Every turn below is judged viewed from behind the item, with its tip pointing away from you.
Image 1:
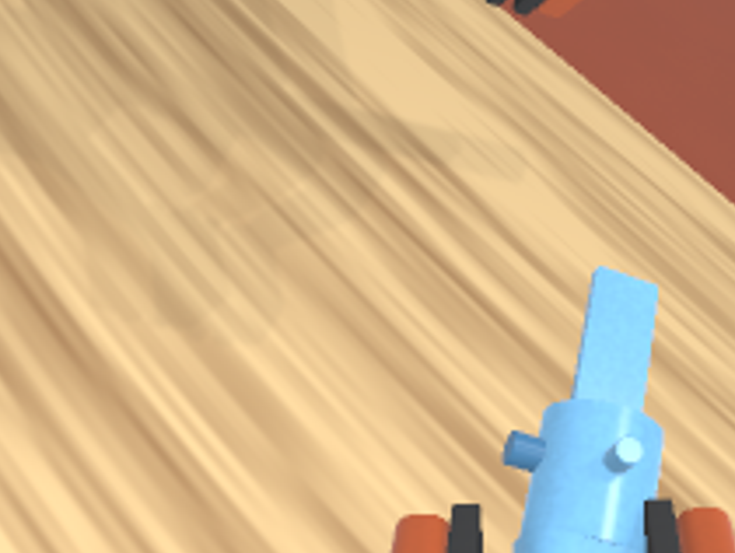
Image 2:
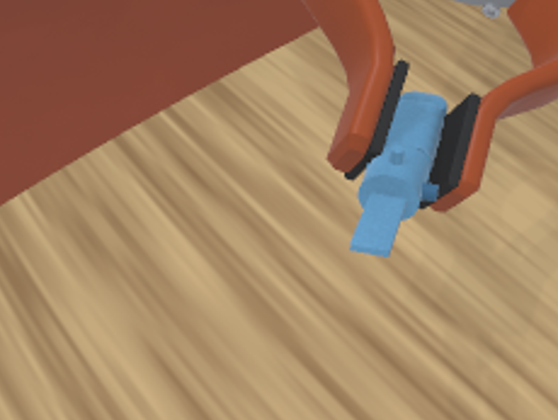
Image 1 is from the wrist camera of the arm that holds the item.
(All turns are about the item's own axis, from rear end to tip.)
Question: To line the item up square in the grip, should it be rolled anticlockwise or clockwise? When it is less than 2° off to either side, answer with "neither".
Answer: Anticlockwise
